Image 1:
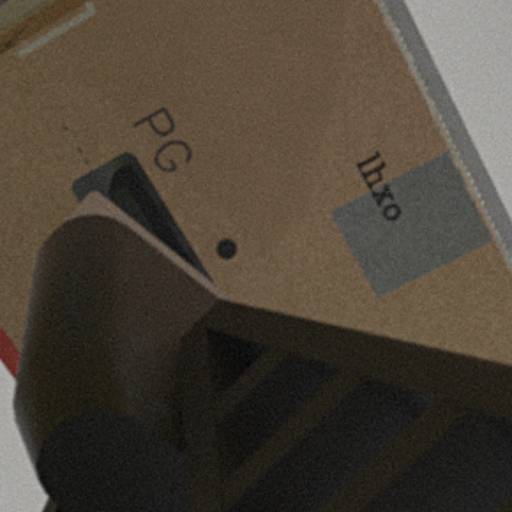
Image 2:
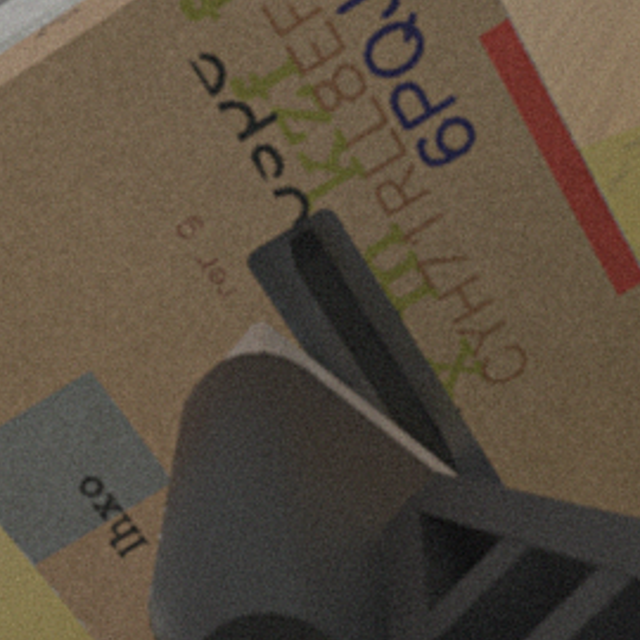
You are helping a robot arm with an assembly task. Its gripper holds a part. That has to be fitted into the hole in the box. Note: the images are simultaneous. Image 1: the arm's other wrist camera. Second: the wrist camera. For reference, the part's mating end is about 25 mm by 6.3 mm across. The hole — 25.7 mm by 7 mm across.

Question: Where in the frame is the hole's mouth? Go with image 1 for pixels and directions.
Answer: (170, 278)
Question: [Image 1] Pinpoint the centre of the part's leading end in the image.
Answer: (180, 300)
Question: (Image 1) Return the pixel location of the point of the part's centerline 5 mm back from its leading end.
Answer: (183, 325)
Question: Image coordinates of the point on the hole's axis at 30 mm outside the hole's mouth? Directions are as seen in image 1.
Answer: (149, 436)
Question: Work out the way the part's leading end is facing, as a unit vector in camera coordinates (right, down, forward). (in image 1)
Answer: [-0.06, -0.49, 0.87]
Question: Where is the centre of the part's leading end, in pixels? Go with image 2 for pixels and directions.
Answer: (377, 468)
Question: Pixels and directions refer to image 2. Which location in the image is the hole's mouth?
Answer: (382, 381)
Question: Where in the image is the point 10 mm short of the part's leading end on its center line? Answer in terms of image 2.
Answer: (382, 536)
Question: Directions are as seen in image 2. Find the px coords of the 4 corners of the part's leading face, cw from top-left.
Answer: (259, 316), (545, 544), (483, 606), (197, 387)
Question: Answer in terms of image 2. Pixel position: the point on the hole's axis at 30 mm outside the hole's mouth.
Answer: (443, 581)
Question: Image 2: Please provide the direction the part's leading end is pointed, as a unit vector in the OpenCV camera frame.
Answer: [-0.06, -0.49, 0.87]
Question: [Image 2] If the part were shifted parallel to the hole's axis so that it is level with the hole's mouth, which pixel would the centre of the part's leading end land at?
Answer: (361, 410)
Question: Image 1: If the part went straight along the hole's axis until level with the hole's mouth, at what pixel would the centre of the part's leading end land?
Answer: (185, 257)
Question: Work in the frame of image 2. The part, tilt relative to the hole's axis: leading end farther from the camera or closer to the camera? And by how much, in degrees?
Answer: 1° farther
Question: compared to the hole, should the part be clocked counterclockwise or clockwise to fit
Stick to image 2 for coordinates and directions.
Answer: clockwise
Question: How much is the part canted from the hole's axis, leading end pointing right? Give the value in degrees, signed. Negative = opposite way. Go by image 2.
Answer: 4
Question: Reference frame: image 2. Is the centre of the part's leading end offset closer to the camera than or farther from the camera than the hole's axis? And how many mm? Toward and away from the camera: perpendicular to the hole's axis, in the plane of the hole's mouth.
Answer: 2 mm farther
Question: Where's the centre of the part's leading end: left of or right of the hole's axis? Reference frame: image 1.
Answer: Right
